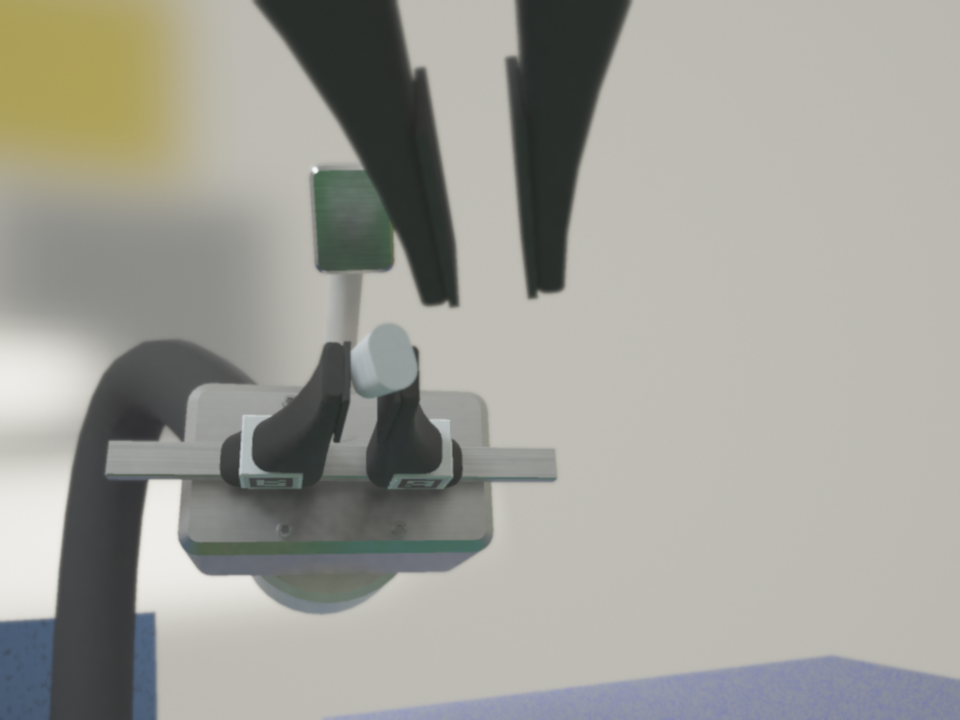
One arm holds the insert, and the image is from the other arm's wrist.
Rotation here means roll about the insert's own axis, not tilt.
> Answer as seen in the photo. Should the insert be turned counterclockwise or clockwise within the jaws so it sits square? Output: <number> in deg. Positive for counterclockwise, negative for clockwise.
-18
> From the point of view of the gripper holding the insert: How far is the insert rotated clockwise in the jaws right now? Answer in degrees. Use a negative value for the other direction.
18
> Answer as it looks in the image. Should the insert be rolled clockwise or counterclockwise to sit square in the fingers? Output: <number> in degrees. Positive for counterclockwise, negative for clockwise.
-18
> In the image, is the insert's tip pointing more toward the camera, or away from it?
Toward
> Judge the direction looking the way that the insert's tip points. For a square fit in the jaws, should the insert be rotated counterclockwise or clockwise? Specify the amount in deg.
Counterclockwise, 18°
